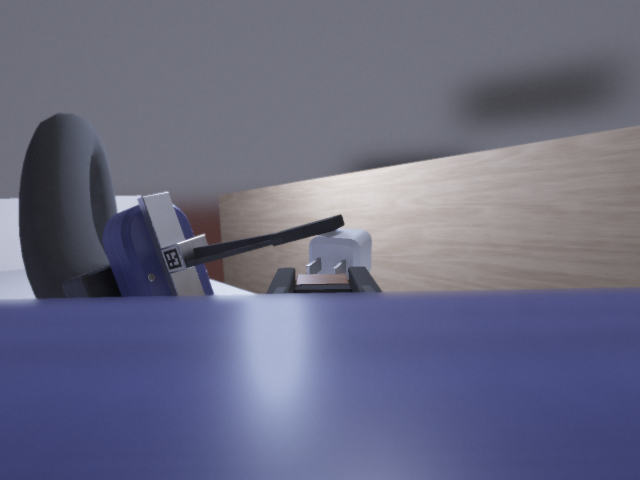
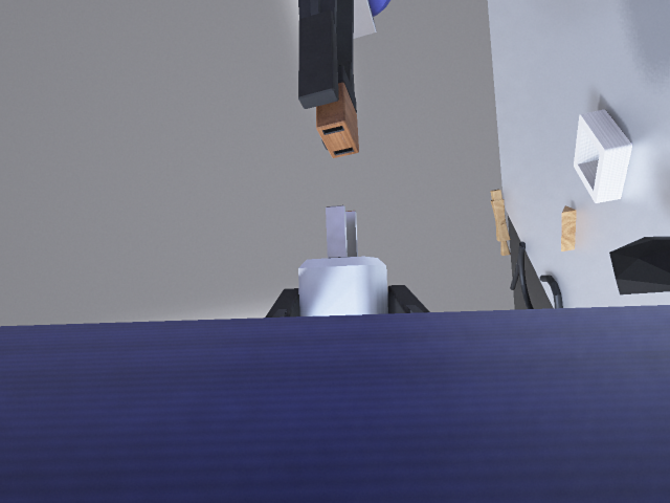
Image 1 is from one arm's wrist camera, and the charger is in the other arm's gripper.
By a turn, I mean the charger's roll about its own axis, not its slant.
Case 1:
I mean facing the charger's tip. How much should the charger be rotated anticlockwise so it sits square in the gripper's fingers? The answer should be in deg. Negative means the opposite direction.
18
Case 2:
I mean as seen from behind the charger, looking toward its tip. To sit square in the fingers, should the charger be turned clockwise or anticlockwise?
clockwise
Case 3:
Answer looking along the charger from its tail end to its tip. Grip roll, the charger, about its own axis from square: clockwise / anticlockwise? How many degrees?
anticlockwise, 18°
